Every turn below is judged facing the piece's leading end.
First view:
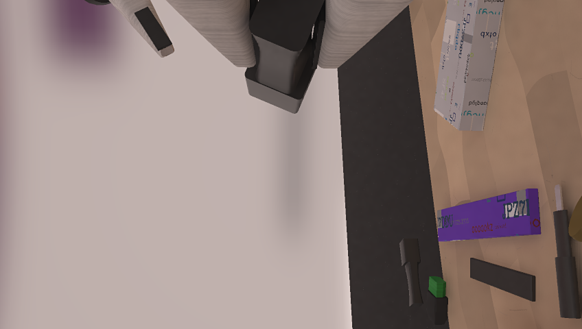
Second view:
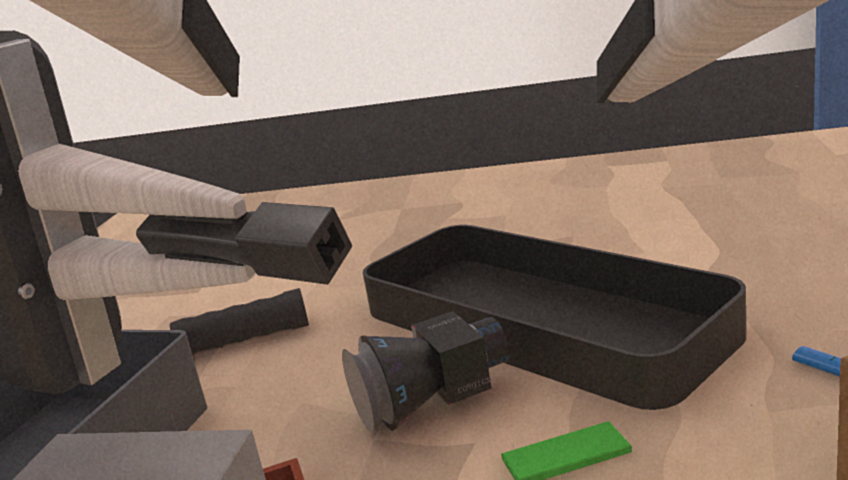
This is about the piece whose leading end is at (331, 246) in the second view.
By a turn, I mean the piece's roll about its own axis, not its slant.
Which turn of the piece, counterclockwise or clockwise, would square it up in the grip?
clockwise
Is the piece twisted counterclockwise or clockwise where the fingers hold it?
counterclockwise
